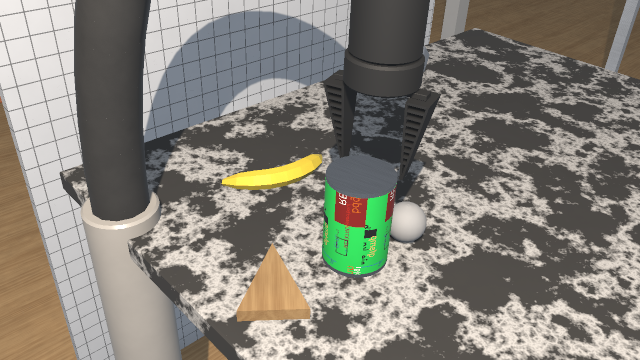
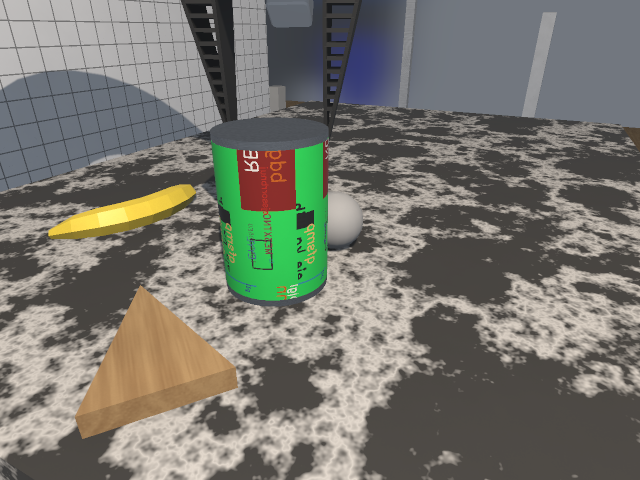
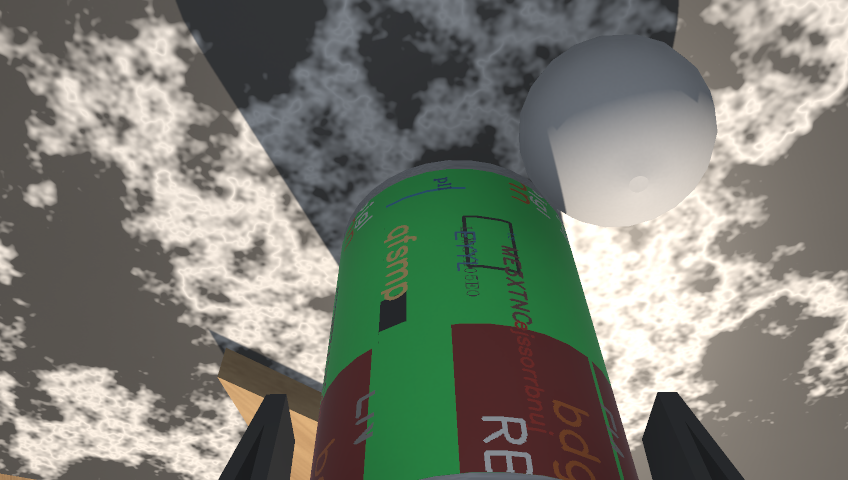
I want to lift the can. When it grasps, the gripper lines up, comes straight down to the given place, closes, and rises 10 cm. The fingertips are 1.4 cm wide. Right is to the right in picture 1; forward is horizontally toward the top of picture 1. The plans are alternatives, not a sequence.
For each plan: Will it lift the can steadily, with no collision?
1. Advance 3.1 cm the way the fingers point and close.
No
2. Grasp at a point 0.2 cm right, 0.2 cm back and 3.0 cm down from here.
No
